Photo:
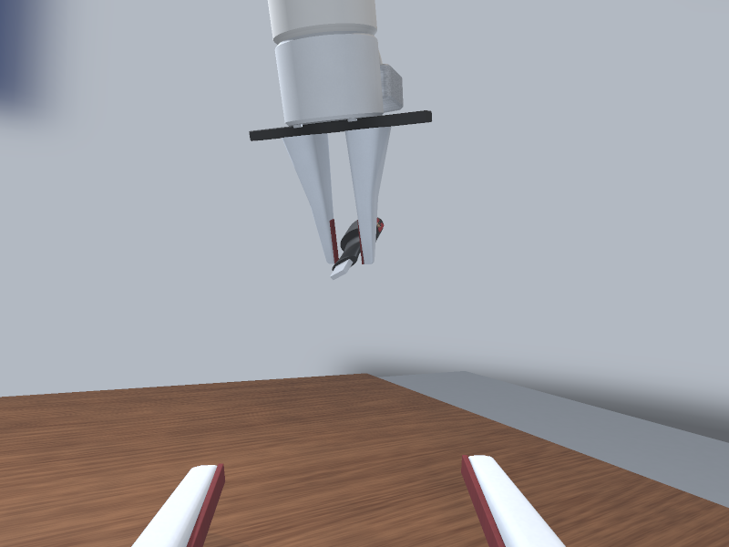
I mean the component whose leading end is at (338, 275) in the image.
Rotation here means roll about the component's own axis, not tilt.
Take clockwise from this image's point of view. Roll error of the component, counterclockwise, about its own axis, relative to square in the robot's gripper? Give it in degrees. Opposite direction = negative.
+31

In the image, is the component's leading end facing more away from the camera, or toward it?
toward

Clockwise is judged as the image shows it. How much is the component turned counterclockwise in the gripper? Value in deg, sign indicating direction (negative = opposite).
+31

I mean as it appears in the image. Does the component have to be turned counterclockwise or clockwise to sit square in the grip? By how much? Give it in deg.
clockwise, 31 degrees
